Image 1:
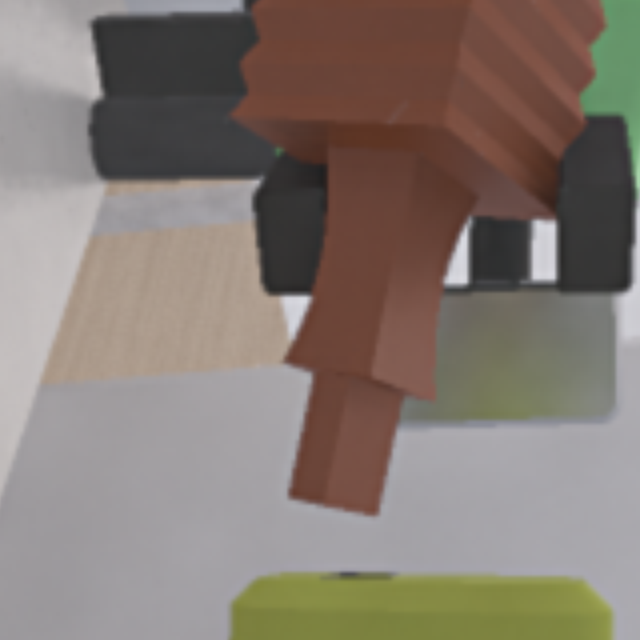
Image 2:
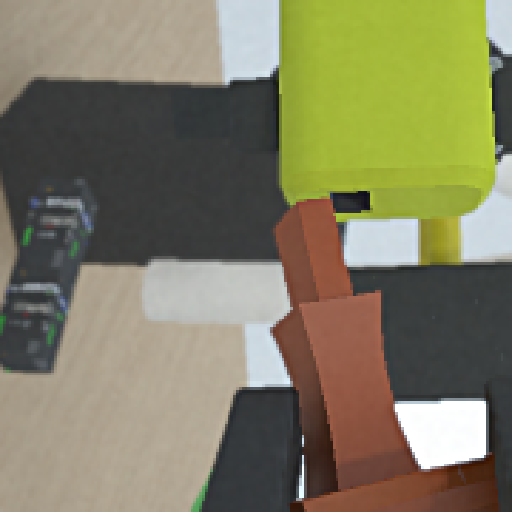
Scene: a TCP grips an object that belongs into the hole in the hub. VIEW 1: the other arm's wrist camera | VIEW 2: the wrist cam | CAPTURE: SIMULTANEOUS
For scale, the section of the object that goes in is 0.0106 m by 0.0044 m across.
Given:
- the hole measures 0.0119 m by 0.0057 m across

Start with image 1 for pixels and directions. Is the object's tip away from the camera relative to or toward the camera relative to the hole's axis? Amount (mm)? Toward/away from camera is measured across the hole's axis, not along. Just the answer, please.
19 mm away

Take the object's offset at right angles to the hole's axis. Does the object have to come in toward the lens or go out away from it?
in

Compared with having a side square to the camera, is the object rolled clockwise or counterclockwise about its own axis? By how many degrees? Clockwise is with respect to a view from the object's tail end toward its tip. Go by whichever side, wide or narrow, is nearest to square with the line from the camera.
32° clockwise

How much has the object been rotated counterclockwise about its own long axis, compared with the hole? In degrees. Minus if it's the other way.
-23

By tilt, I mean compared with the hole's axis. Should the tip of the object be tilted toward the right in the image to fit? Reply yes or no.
yes

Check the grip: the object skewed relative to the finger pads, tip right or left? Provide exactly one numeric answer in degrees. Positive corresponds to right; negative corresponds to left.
-11

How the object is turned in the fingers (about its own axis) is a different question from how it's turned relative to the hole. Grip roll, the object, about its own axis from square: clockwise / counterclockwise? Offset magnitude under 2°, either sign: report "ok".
Clockwise
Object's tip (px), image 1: (333, 508)
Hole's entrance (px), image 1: (362, 575)
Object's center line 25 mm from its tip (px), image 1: (385, 264)
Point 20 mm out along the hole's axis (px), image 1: (365, 344)
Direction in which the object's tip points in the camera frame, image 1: [-0.21, 0.98, 0.03]
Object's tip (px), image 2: (301, 212)
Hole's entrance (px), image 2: (350, 202)
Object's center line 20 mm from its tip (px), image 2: (335, 366)
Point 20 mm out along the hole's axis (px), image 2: (354, 338)
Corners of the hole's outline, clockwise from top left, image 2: (328, 192), (368, 190), (371, 212), (333, 213)
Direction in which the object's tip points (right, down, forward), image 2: [-0.23, -0.95, 0.21]
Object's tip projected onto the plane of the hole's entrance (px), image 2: (300, 167)
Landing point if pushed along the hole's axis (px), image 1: (332, 568)

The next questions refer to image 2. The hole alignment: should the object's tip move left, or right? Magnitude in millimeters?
7 mm right

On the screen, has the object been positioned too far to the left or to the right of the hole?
It has been positioned too far to the left.
